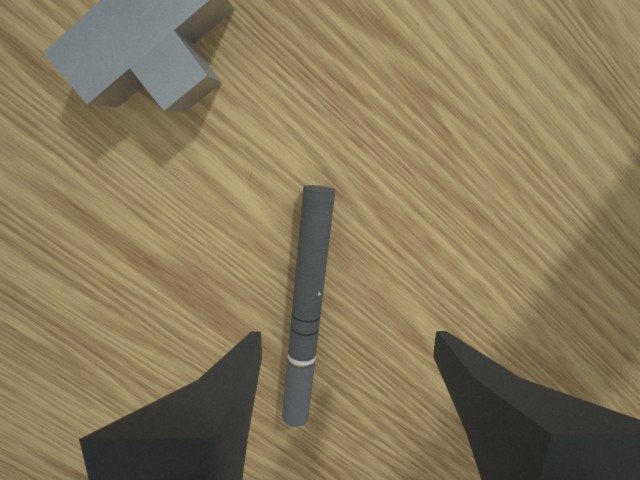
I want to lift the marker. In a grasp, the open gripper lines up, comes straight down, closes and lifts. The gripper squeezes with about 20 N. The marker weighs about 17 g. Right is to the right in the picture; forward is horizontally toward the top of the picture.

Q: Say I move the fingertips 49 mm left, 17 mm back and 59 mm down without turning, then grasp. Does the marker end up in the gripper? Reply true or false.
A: false

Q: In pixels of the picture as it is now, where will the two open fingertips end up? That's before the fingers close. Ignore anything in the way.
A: (186, 308) and (306, 308)

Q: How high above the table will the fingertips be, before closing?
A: 11 mm
